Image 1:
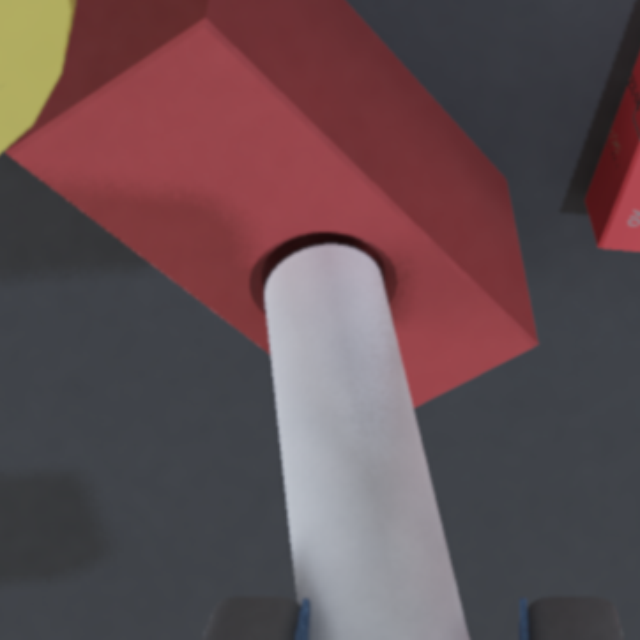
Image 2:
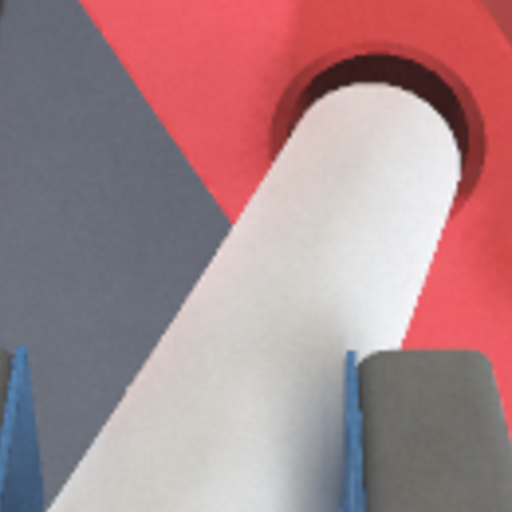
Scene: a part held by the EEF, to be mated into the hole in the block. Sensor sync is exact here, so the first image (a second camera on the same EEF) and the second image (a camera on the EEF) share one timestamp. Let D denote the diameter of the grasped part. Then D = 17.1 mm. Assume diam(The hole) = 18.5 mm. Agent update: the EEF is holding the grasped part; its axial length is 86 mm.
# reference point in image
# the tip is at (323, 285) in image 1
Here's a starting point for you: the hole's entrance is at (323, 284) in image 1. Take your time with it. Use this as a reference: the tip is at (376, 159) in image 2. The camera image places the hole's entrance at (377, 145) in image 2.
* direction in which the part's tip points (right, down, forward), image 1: [-0.23, -0.54, 0.81]
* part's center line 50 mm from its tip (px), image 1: (377, 593)
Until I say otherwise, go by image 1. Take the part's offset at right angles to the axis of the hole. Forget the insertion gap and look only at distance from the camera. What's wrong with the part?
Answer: Too close to the camera.
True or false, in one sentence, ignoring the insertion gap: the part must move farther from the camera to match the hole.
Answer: True, it must move farther from the camera.
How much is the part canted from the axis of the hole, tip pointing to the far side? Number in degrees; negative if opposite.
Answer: 5
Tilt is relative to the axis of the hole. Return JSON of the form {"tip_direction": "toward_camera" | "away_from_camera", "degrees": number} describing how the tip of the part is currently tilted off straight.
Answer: {"tip_direction": "away_from_camera", "degrees": 5}
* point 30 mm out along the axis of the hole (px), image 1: (321, 459)
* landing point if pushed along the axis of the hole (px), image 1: (323, 279)
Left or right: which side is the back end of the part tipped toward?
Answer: Right
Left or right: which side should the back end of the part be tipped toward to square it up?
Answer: Left
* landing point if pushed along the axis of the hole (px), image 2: (376, 155)
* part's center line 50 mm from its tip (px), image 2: (254, 407)
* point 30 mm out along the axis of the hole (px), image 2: (360, 253)
